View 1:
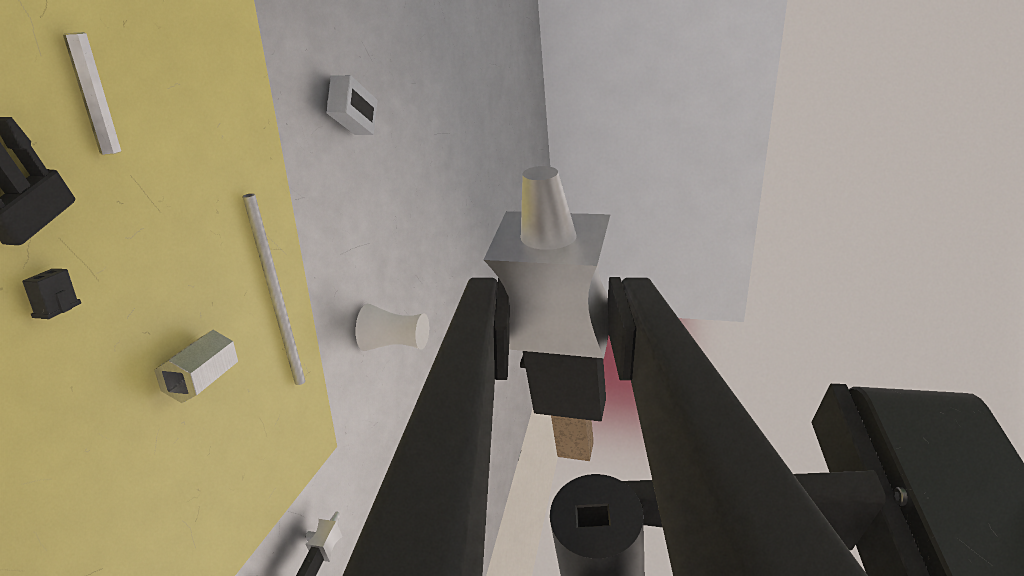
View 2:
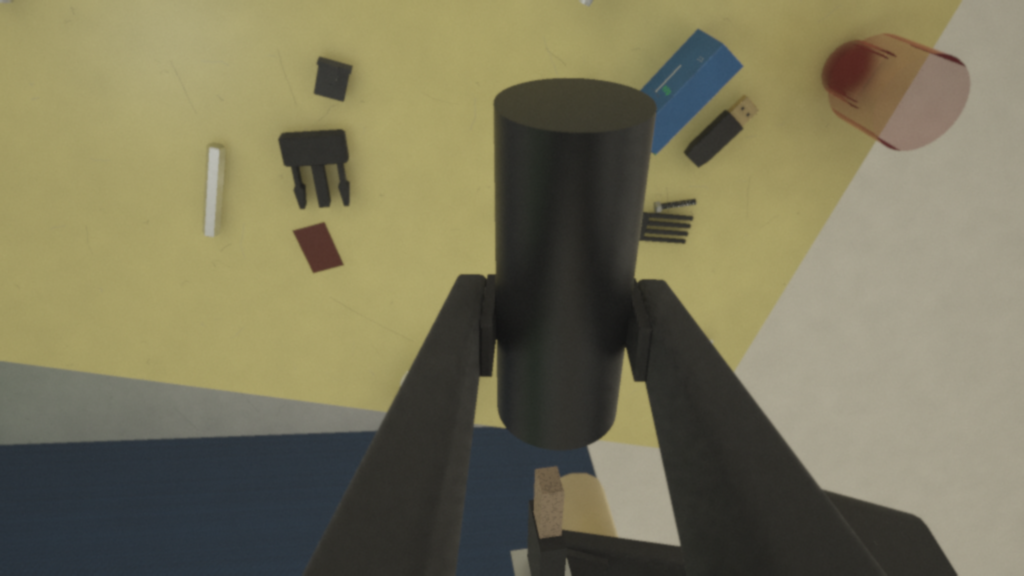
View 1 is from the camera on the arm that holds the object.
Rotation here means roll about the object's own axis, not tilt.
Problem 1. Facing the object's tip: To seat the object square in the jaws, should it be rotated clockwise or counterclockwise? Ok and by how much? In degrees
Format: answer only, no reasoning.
clockwise, 14.0°

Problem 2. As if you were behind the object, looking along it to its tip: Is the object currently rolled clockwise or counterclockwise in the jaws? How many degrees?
clockwise, 14.0°
